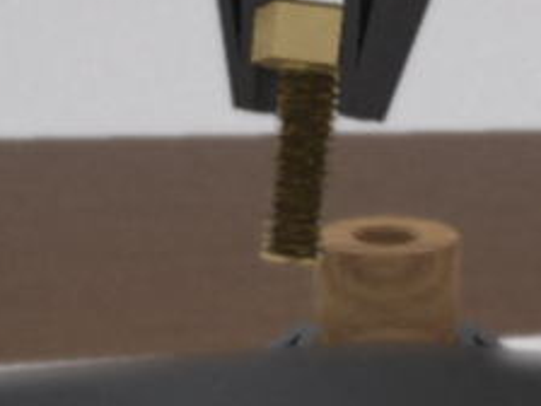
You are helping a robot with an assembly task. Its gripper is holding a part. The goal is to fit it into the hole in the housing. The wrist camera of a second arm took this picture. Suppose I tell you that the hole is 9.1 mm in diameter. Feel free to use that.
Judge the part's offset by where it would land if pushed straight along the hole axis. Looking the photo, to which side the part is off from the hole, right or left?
Left
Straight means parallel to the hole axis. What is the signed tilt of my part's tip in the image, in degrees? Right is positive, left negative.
-7.8°
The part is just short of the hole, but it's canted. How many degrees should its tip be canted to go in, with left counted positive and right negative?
-7.8°
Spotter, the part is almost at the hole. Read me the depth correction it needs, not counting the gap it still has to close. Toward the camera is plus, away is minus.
-16.6 mm
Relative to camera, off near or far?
Near
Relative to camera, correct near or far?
Far
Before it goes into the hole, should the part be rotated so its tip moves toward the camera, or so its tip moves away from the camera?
It should be rotated so its tip moves away from the camera.
